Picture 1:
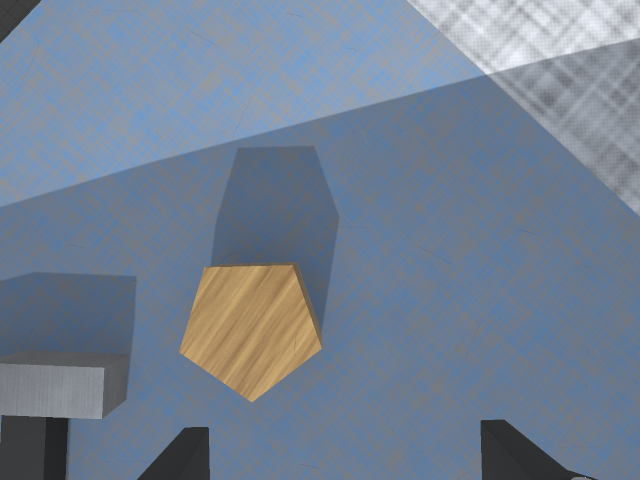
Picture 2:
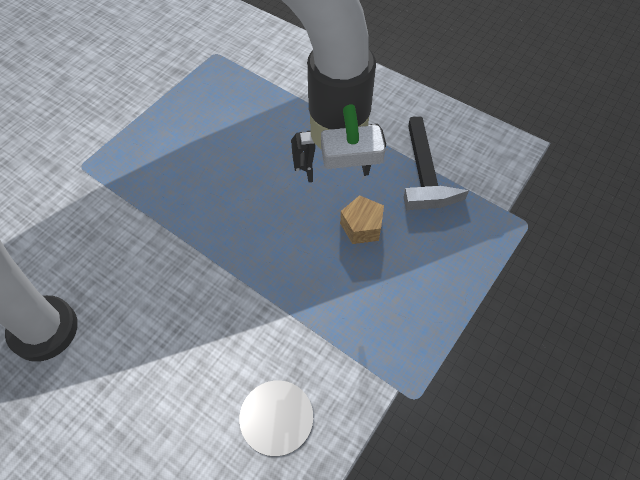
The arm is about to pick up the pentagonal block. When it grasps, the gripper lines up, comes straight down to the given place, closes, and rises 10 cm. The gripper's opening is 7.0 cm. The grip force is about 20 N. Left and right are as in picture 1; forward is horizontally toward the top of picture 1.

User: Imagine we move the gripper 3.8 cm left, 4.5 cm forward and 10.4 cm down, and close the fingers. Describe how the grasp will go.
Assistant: It's held firmly, and lifts cleanly.

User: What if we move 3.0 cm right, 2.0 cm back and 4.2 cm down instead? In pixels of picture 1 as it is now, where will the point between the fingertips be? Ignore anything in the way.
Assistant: (421, 459)

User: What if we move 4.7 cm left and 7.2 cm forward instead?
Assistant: (163, 190)

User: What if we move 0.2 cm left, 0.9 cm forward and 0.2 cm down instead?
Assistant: (335, 429)

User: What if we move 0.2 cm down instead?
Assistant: (345, 464)

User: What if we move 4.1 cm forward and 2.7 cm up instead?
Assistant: (354, 329)

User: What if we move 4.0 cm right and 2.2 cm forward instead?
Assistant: (501, 380)

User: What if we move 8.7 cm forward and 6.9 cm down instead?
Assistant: (335, 175)
